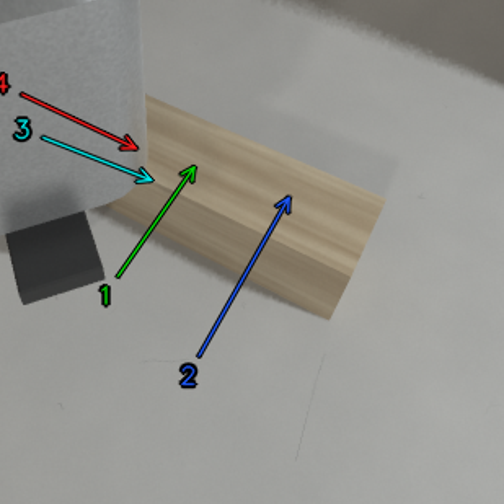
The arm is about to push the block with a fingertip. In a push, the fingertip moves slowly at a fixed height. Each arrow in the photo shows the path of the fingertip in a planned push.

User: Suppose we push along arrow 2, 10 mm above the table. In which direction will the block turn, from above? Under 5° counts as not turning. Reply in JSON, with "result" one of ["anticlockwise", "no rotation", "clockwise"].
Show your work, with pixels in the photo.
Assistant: The push goes from [198, 356] to [288, 197].
In the photo, it goes mostly up.
The center of mass is at [227, 199]. Projected to the push's height, it's at [226, 209].
The push's line passes right of the center of mass.
Pushing up, right of the center of mass, turns it counterclockwise.
Answer: {"result": "anticlockwise"}
